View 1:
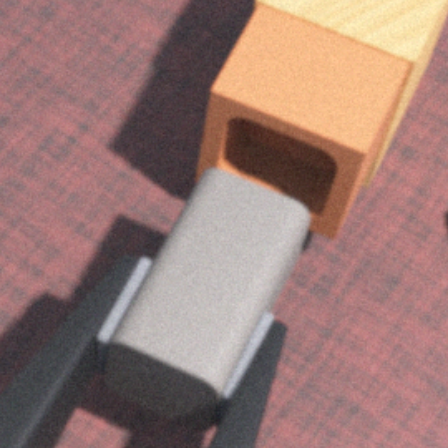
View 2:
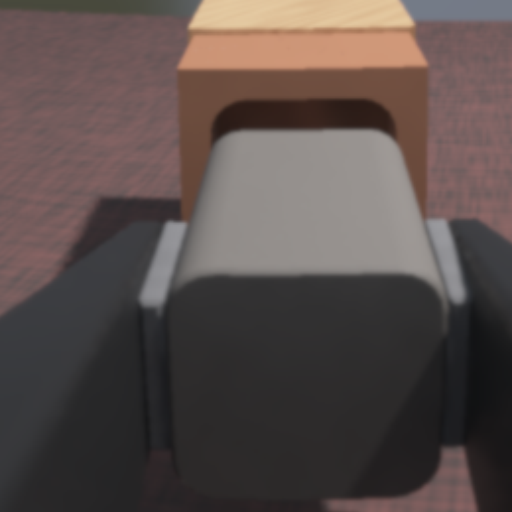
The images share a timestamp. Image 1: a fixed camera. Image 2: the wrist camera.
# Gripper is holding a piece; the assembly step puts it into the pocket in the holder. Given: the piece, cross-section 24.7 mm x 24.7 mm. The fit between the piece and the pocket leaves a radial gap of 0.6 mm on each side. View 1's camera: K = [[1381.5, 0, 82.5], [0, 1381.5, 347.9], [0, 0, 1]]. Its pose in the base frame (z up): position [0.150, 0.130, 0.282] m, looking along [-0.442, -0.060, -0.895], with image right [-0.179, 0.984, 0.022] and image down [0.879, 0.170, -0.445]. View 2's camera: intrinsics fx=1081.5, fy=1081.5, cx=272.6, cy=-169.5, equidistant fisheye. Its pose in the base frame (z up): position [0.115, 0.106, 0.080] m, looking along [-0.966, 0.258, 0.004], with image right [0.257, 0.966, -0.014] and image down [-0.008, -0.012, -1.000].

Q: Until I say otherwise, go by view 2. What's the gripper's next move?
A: It's lined up and straight, so guide it straight in.
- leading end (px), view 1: (251, 215)
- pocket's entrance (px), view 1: (275, 168)
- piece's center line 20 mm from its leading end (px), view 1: (213, 288)
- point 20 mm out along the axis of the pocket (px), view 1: (239, 238)
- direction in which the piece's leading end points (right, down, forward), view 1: [0.45, -0.79, 0.41]
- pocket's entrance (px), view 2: (304, 187)
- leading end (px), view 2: (305, 220)
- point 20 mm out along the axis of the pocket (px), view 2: (305, 238)
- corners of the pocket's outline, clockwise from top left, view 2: (209, 99), (397, 97), (395, 269), (213, 271)
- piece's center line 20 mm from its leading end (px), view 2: (306, 281)
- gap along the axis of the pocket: 13.5 mm
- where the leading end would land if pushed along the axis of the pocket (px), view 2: (304, 187)
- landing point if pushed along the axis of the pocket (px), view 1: (275, 168)
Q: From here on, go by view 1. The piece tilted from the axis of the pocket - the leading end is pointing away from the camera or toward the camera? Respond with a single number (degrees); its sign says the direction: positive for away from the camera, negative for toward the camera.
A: 0
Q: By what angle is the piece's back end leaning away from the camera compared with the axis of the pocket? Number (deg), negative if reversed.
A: 0
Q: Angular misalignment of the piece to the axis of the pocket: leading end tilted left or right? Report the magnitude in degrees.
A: 0 degrees
